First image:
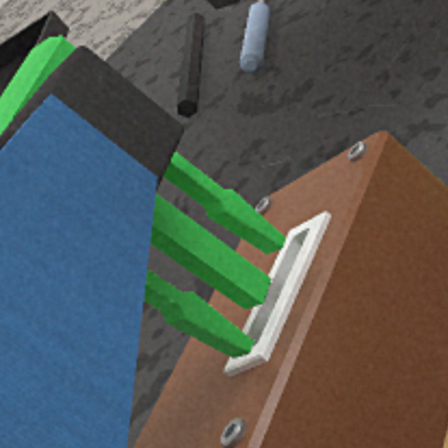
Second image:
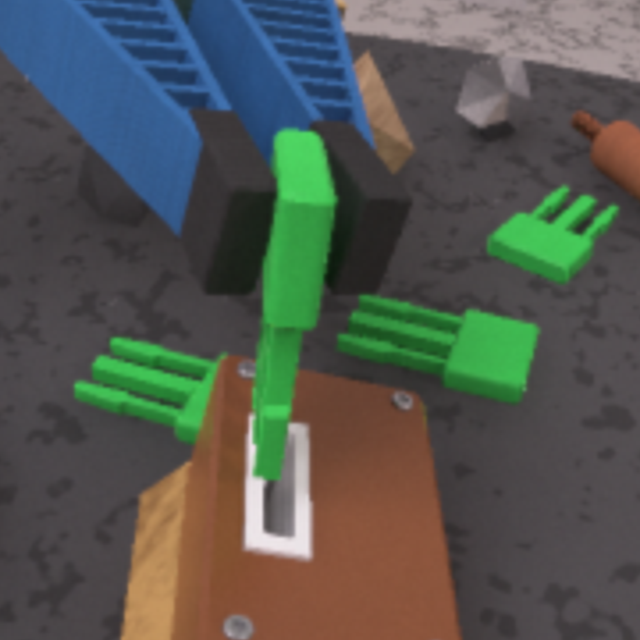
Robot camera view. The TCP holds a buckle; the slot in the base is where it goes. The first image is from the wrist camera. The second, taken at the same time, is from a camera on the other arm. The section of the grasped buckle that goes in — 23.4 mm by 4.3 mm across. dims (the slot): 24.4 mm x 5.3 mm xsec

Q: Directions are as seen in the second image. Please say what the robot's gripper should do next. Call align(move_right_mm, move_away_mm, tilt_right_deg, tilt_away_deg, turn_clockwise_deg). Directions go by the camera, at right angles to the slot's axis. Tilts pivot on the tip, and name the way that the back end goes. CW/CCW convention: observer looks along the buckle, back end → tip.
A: align(4.6, -4.4, 10, -5, 1)

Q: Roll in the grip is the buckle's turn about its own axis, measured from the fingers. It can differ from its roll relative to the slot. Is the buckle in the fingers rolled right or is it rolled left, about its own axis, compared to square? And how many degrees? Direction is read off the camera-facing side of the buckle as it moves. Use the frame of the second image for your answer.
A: left, 19°
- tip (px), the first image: (260, 295)
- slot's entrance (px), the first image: (276, 286)
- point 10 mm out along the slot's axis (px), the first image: (230, 251)
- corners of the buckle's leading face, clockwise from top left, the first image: (269, 243), (287, 236), (250, 353), (231, 359)
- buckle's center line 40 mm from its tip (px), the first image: (54, 147)
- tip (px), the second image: (265, 438)
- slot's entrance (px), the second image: (279, 479)
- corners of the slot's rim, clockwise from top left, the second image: (265, 425), (294, 431), (295, 539), (263, 533)
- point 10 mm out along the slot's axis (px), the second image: (295, 437)
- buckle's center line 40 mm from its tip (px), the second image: (296, 216)
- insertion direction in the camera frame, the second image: [-0.28, 0.77, 0.57]
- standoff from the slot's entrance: 3 mm
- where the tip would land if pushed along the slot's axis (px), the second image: (260, 452)
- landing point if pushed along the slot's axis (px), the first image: (276, 307)
